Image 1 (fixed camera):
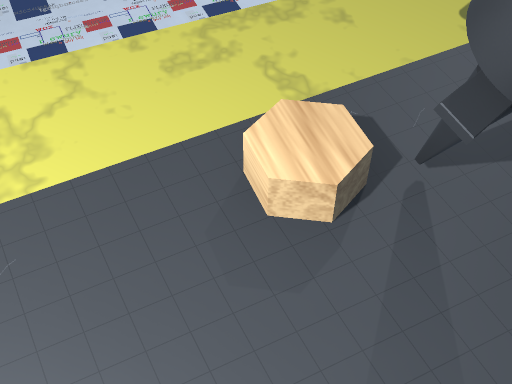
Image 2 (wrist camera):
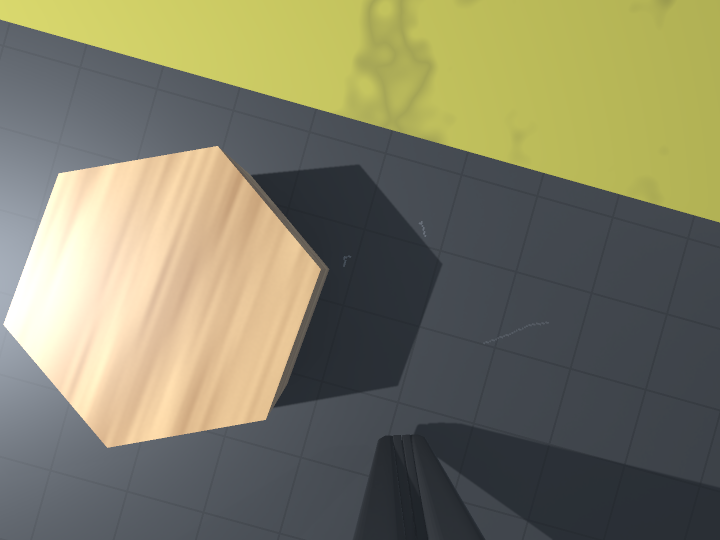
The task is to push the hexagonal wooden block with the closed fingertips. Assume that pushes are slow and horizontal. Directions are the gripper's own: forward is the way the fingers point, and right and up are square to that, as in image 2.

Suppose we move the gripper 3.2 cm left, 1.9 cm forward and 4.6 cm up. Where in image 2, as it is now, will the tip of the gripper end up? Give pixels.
(272, 254)

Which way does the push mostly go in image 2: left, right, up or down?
up

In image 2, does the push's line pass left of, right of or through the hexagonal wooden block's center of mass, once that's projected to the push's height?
Right of it

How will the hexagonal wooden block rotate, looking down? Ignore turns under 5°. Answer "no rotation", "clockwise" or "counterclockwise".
counterclockwise

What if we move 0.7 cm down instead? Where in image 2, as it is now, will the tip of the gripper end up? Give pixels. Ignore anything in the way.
(401, 460)

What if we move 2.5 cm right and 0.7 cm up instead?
(498, 414)
